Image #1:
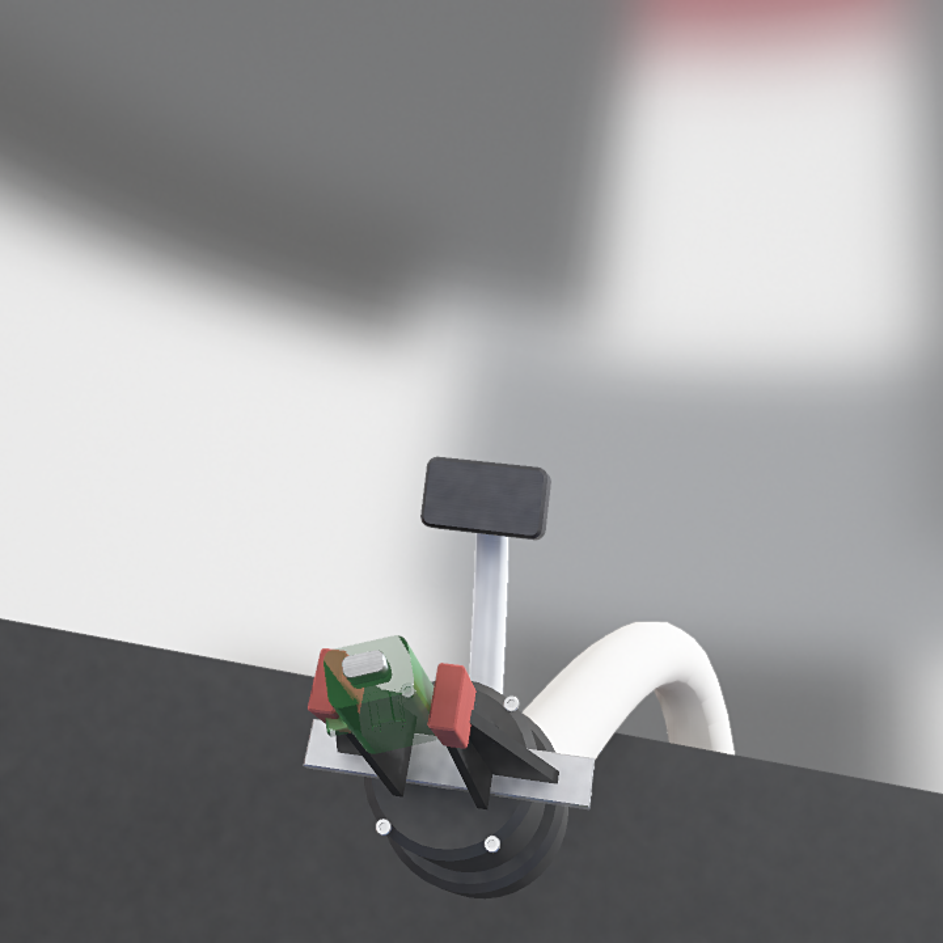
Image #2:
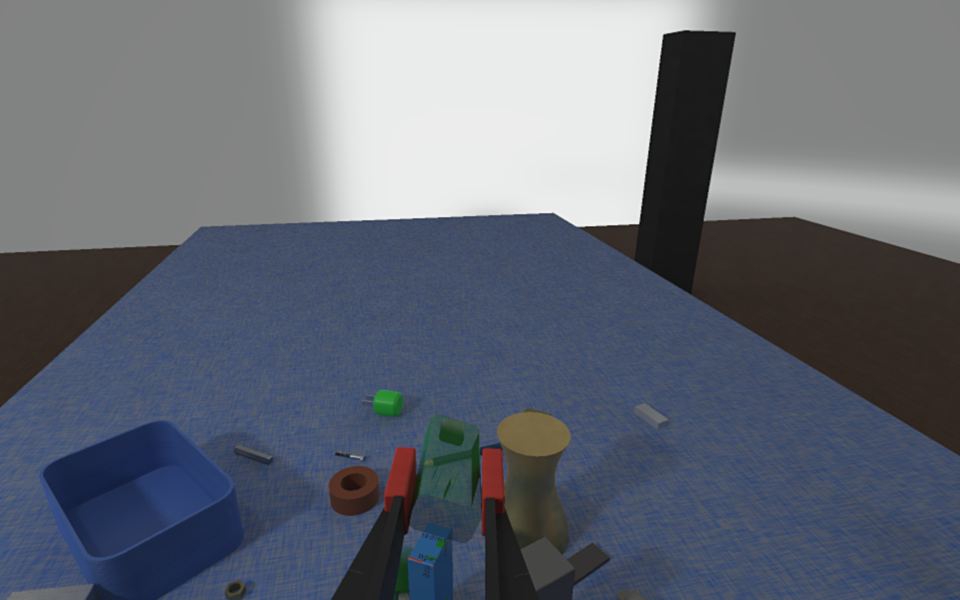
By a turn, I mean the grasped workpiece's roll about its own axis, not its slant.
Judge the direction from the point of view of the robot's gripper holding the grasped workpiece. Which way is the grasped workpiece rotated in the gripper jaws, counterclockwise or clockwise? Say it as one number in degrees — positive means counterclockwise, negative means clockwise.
-20
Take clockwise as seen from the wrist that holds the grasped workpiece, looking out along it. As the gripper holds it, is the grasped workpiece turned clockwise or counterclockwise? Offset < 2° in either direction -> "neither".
Clockwise
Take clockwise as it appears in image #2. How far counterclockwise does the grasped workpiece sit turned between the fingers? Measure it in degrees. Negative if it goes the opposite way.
-20
